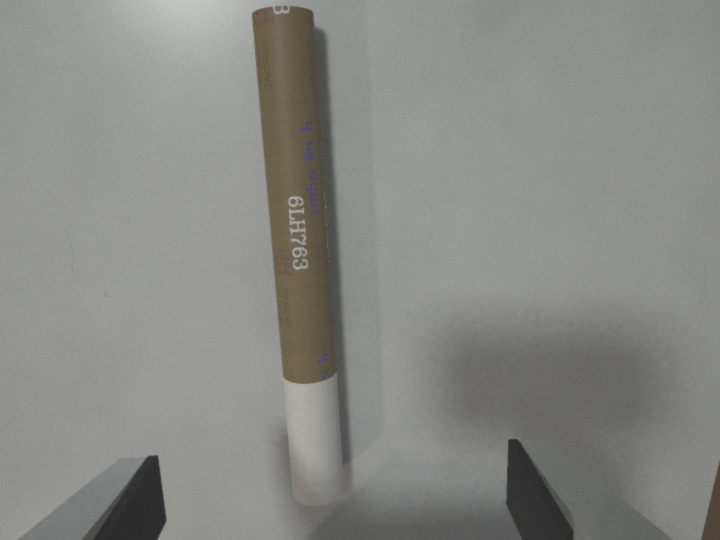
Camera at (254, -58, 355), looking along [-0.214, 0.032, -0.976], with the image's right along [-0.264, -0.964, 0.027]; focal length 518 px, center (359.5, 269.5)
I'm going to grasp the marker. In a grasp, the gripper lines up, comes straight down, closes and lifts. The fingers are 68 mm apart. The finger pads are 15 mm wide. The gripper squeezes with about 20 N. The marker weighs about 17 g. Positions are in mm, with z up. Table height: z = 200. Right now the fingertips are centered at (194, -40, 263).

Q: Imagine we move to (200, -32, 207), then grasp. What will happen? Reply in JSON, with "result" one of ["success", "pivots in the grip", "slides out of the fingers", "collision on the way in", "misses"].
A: {"result": "success"}

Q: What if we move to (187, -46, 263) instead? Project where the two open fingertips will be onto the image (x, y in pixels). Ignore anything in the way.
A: (207, 511) and (545, 495)

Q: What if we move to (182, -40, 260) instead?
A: (188, 525) and (512, 509)

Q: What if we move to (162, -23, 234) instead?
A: (181, 538) and (436, 526)

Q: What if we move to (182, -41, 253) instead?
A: (202, 504) and (508, 489)

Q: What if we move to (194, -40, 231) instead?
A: (206, 409) and (469, 398)
